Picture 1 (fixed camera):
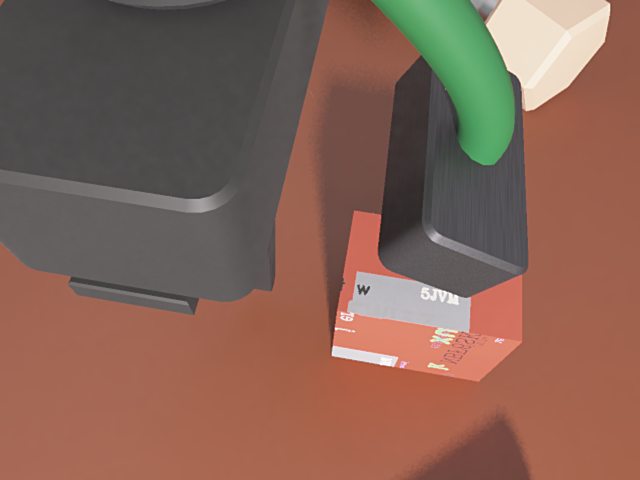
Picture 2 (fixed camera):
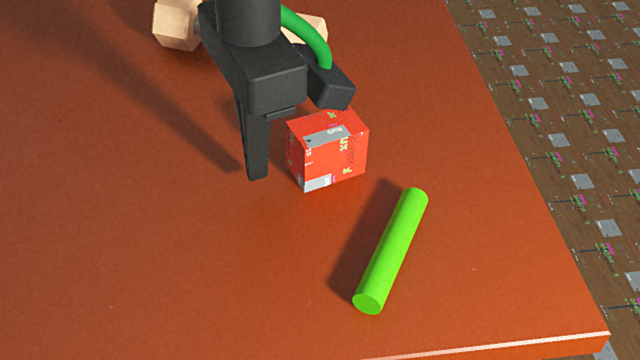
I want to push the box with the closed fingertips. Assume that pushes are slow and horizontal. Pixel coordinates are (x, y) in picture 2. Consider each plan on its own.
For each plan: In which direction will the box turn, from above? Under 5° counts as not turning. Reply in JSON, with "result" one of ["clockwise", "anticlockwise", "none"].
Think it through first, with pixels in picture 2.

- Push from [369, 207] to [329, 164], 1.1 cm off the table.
Center of mass: [326, 147]
The line of the push goes through the center of mass.
That leaves almost no lever to turn it.
Answer: {"result": "none"}

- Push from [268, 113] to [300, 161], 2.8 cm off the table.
Center of mass: [326, 147]
Looking along the push, its line passes 3.0 cm right of the center of mass.
Pushing on the right turns it counterclockwise.
Answer: {"result": "anticlockwise"}
